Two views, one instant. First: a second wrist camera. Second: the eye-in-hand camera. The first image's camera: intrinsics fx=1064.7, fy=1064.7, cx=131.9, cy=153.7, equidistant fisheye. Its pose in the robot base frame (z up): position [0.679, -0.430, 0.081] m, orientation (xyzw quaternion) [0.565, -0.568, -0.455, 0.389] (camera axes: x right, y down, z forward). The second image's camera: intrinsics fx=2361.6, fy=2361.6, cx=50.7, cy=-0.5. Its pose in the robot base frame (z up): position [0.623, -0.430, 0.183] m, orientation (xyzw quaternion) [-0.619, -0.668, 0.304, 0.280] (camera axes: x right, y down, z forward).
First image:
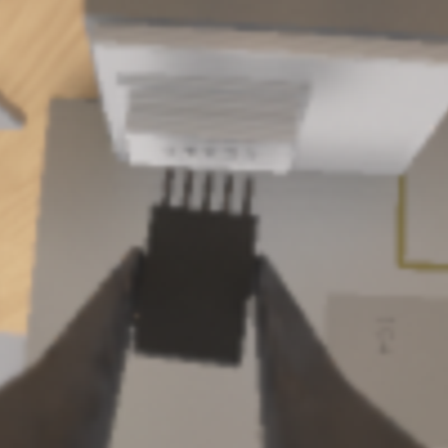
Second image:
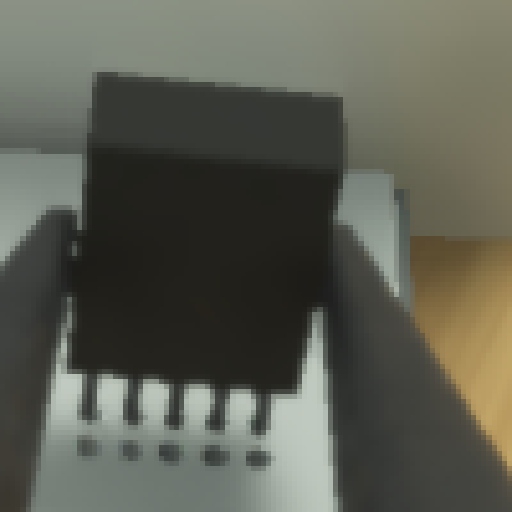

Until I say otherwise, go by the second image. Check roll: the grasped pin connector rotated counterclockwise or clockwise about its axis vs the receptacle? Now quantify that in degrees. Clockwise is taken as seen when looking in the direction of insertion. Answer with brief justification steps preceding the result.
Across its leading end, its midline runs from (81, 394) to (267, 414)
Matched to the receptacle, that would run from (81, 394) to (267, 414)
So it's rolled about 0°
Answer: 0 degrees
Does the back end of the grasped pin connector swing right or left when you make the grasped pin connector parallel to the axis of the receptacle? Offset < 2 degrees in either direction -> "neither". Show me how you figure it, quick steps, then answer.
Leading end at (174, 404)
30 mm back along its center line: (214, 144)
If it were straight, that would be at (186, 142)
The difference has a component of 27.3 px right
At about 13.67 px/mm, that's 27.3 / 13.67 = 2.0 mm
Its back end leans asin(2.0 / 30) = 4° that way, so its leading end points left
Answer: left
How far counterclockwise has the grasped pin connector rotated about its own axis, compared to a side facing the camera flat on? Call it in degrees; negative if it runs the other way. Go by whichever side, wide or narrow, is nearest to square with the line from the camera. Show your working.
Across its leading end, its midline runs from (81, 394) to (267, 414)
Square to the camera, that would run from (81, 389) to (267, 419)
So it's rolled about 4° counterclockwise
Answer: +4
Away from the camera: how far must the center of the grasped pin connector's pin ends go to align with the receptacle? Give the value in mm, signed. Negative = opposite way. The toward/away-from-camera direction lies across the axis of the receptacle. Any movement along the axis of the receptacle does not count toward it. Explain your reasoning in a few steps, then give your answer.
The second image: leading end at (174, 404), receptacle at (174, 434)
The first image: leading end at (209, 175), receptacle at (210, 153)
Let g be the gap along the axis, d the offset away from the second image's camera, and s the offset to the right in the second image
s ≈ -0.1 mm
In the second image it looks 2.4 mm out along the axis: 0.62 g + 0.78 d = 2.4
In the first image it looks 3.8 mm out along the axis: 0.96 g + 0.29 d = 3.8
Solving: g = 4.0 mm, d = -0.1 mm
Answer: +0.1
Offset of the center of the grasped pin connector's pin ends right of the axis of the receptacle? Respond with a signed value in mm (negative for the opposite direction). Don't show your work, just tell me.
-0.1
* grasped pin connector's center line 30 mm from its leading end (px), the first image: (188, 345)
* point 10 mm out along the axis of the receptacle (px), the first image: (207, 208)
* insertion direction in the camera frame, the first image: [0.07, -0.96, 0.28]
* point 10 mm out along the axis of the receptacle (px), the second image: (177, 355)
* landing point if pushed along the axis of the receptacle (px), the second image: (172, 435)
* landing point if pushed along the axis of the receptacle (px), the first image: (211, 153)
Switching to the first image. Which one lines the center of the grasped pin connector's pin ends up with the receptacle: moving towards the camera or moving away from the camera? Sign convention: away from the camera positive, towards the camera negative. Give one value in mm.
+0.1
